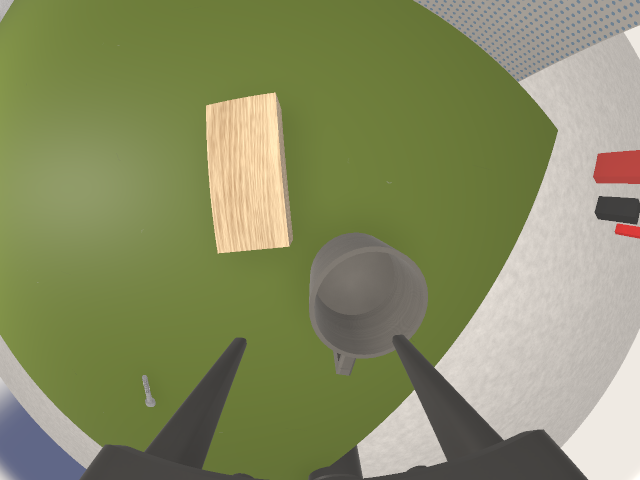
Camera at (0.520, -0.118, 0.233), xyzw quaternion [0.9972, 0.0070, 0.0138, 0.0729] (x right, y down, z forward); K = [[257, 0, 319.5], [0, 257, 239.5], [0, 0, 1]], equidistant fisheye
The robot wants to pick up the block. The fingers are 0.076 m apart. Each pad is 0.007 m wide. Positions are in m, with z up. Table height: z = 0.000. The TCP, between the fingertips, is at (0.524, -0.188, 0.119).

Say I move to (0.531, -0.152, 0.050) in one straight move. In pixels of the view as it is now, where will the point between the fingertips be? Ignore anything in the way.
(328, 248)

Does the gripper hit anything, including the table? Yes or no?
Yes
